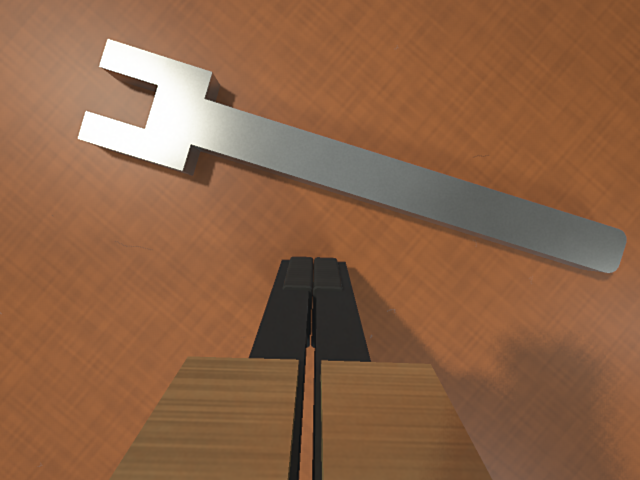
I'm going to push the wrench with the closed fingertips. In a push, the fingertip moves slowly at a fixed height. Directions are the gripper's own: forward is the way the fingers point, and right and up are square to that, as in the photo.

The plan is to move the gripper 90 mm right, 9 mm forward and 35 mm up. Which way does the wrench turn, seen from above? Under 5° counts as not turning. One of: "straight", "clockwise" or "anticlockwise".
anticlockwise

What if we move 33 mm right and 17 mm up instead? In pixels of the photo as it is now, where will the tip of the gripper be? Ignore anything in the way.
(392, 246)

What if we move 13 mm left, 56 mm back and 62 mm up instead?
(257, 111)
